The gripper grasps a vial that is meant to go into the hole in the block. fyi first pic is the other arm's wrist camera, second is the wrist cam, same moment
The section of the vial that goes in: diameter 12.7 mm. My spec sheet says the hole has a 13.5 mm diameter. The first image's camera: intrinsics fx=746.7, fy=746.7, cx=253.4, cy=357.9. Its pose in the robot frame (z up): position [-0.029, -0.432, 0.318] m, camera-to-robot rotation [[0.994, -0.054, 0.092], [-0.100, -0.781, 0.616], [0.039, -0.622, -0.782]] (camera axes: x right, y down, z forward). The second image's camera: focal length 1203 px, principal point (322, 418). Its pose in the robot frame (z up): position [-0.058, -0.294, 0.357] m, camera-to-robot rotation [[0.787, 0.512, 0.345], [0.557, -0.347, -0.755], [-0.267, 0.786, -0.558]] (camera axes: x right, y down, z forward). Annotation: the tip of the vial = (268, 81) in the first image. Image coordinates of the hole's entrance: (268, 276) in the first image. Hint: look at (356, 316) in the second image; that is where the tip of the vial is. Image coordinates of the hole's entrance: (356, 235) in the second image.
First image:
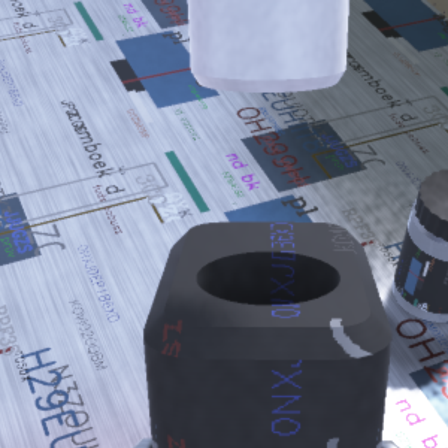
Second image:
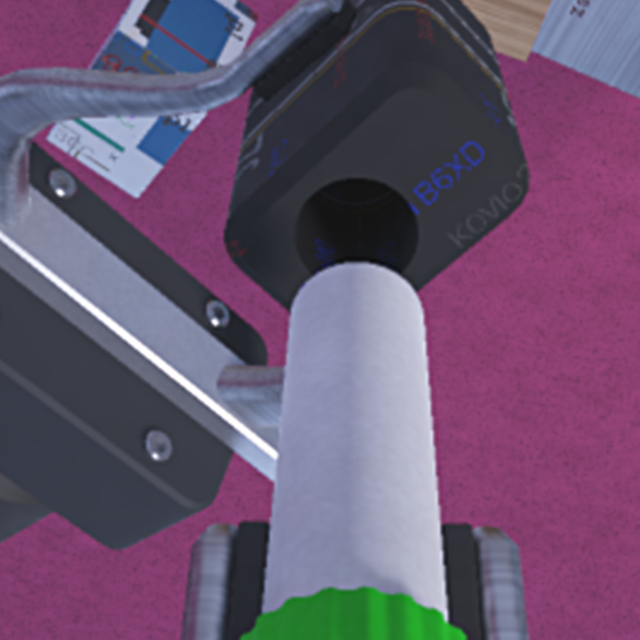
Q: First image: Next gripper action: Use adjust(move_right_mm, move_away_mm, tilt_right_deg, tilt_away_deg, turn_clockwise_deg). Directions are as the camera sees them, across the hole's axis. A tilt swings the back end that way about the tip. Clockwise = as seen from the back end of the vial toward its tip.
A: adjust(0.1, -0.1, 0, 0, 0)
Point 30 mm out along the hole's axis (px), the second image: (357, 391)
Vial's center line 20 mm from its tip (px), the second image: (355, 439)
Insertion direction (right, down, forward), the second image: [0.02, -0.58, 0.81]
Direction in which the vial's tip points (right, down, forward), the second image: [0.03, -0.58, 0.81]
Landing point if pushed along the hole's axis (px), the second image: (356, 235)
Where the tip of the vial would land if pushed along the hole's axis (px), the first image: (267, 275)
